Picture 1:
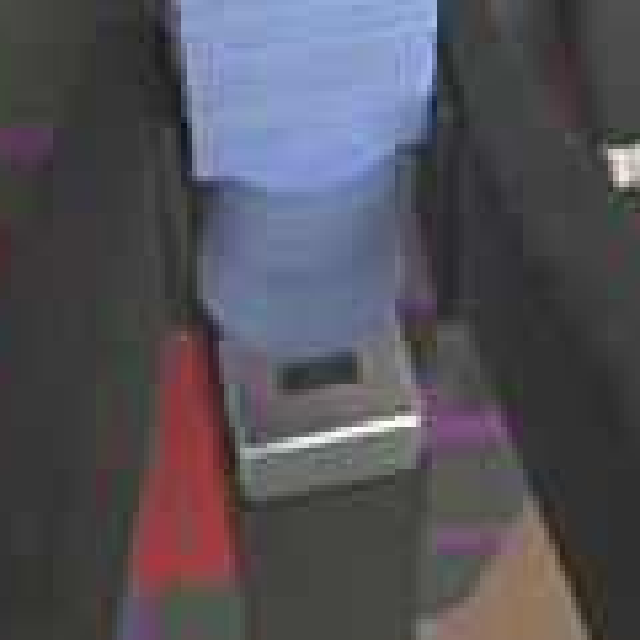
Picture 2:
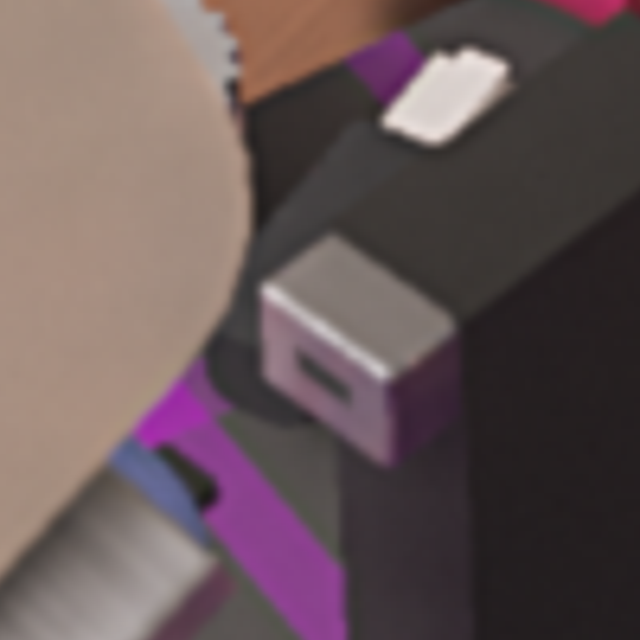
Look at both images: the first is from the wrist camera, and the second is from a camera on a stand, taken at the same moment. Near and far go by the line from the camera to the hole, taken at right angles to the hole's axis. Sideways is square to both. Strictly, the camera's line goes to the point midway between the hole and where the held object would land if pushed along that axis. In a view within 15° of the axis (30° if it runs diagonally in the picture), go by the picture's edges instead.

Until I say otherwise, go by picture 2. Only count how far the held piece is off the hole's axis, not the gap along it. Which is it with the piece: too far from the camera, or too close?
Too close to the camera, 3.8 mm.
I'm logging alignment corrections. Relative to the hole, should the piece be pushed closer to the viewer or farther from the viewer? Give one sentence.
It should be pushed farther from the viewer.
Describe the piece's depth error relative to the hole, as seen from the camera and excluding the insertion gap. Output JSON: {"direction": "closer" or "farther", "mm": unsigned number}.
{"direction": "closer", "mm": 3.8}
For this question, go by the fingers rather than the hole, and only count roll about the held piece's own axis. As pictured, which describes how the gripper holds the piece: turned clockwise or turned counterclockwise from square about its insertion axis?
It's held turned counterclockwise from square.
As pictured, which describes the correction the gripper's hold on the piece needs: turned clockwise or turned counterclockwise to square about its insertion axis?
It needs to be turned clockwise.
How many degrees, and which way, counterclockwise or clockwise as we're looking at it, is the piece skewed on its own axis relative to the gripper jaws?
8 degrees counterclockwise
